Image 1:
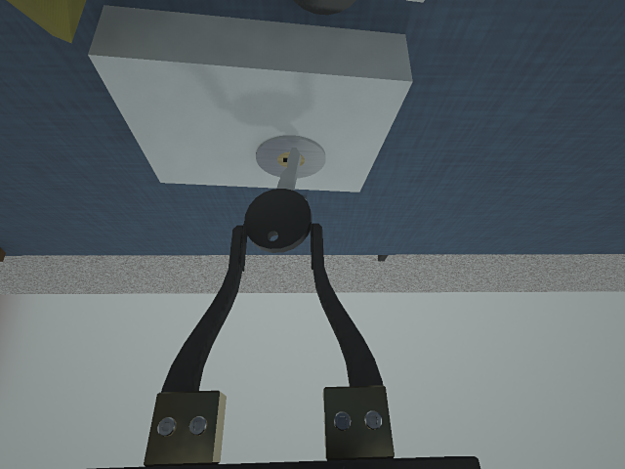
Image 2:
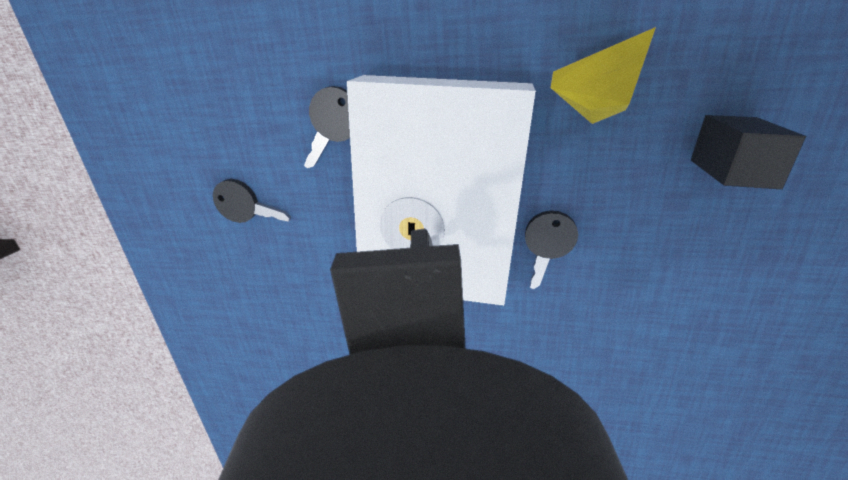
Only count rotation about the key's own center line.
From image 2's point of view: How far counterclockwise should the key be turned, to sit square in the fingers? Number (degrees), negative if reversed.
-9
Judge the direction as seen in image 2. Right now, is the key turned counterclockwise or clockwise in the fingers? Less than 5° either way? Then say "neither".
Counterclockwise
